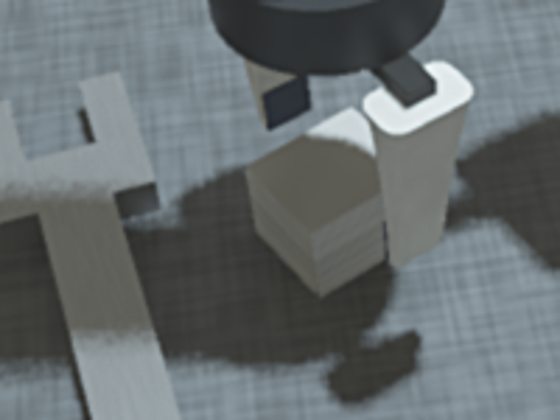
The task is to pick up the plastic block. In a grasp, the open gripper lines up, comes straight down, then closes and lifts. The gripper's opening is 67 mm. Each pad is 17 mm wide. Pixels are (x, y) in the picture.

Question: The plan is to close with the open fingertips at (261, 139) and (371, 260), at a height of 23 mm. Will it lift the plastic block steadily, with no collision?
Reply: Yes.
